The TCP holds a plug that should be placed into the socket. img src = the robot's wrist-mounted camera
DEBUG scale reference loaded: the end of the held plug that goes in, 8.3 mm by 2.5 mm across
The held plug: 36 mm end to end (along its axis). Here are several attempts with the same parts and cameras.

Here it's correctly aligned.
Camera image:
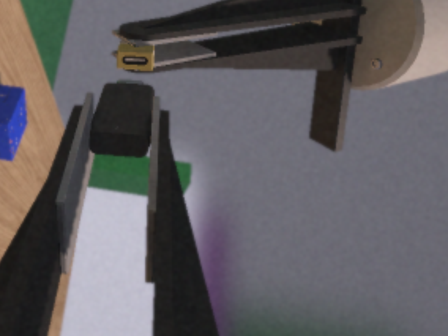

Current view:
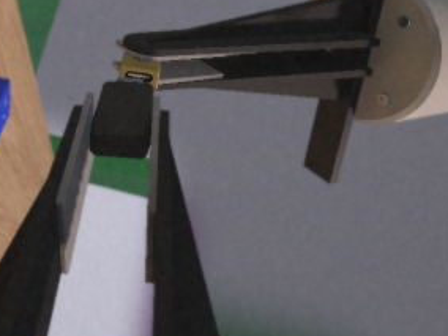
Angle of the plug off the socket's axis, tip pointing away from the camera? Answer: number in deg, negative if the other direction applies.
-1.4

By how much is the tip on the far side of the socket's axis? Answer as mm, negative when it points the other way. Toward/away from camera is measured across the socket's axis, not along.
-2

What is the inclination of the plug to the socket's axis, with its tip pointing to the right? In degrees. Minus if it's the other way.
-0.5

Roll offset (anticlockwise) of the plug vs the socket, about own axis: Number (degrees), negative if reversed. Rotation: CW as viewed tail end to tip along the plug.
5.8

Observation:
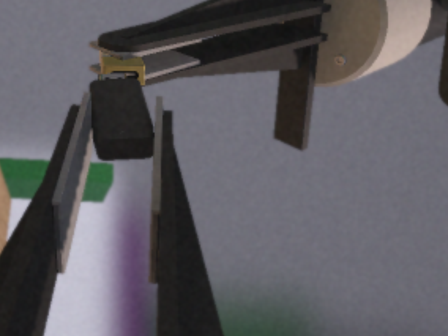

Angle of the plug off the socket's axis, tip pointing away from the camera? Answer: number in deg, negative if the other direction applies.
-5.3

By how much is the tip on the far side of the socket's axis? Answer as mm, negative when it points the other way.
-1

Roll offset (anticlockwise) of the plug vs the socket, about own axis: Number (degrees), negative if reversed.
1.5

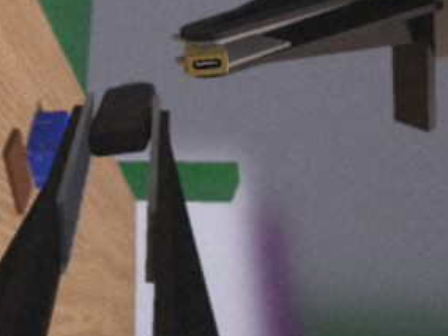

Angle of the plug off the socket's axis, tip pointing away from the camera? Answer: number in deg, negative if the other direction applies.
1.5

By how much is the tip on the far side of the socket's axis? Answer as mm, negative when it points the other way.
4

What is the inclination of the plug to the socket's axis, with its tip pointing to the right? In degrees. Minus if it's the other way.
1.5

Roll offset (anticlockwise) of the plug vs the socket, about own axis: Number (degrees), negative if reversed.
3.7

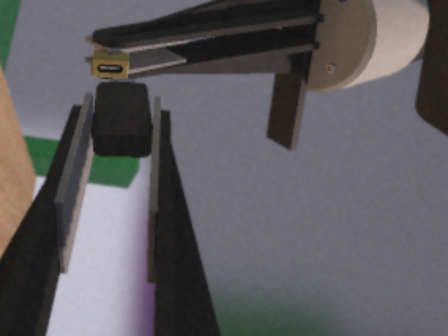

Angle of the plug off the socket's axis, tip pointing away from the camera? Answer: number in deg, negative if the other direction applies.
0.0

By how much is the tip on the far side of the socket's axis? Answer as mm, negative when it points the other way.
-4

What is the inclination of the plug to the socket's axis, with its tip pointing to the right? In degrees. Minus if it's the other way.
0.0

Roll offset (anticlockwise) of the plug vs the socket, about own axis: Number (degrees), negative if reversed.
2.4

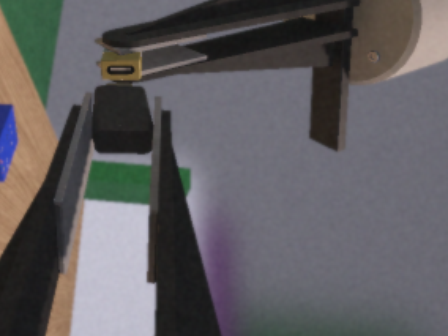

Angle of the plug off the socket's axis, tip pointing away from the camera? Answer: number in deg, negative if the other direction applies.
2.6

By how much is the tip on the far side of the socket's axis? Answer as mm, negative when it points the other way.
2

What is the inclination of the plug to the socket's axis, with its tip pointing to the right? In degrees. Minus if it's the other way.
-4.7

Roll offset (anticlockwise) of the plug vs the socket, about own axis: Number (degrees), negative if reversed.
-3.3
